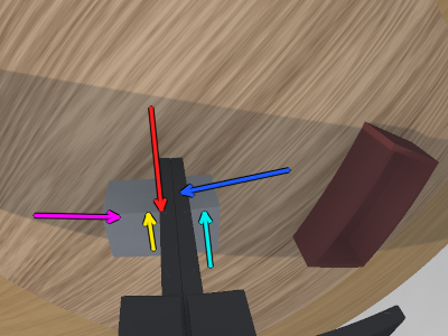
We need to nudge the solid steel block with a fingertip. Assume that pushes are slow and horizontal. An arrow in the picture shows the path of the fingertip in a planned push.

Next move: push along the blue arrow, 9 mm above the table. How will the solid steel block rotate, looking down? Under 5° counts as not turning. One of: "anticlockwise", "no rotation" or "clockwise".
anticlockwise
